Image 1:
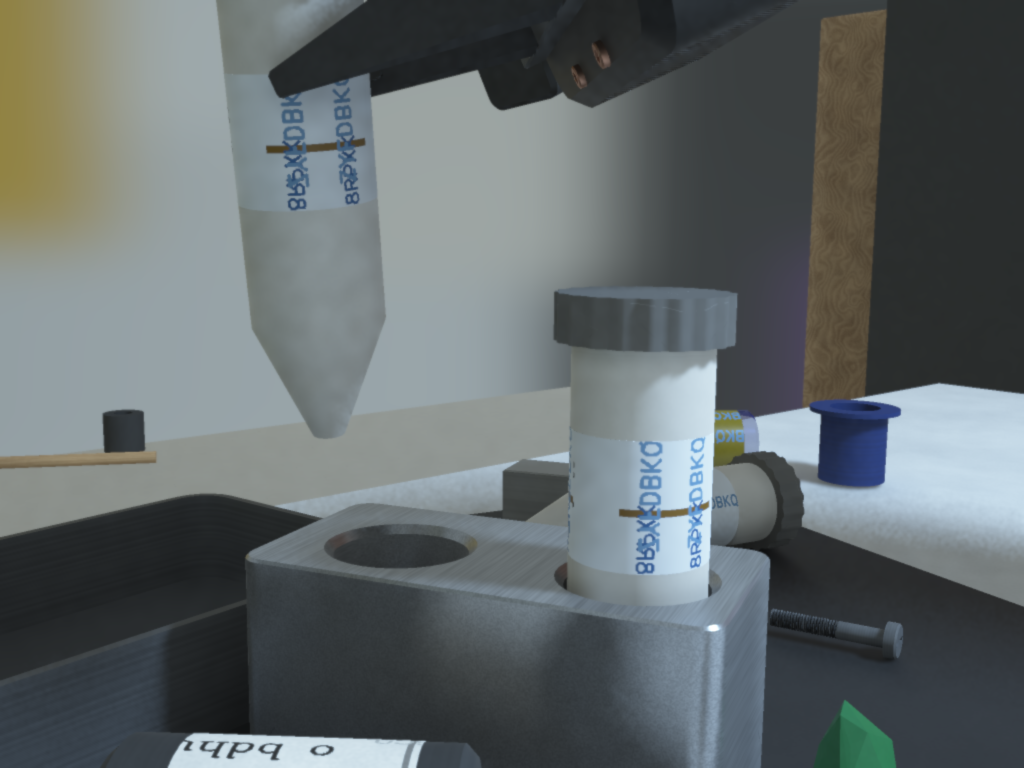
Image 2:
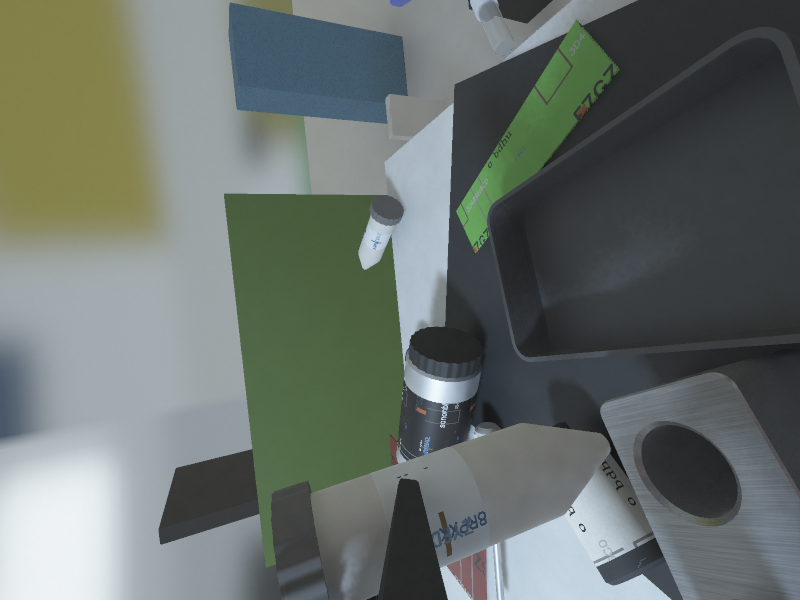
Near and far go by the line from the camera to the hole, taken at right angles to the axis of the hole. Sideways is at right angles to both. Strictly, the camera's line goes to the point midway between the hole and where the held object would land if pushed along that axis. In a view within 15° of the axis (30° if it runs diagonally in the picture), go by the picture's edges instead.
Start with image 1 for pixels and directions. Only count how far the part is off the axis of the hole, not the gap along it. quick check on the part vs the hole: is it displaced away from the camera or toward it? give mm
away from the camera, 4.5 mm
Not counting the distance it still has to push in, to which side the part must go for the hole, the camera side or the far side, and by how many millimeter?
To the camera side, 4.5 mm.
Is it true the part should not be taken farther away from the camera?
Yes
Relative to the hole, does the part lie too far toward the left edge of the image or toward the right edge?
It lies too far toward the left edge.
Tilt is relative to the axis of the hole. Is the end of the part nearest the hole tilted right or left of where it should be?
right
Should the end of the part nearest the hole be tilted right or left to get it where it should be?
left
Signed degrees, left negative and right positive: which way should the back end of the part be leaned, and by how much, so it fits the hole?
+4°
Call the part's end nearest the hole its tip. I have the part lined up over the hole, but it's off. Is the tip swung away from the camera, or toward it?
Away from the camera.
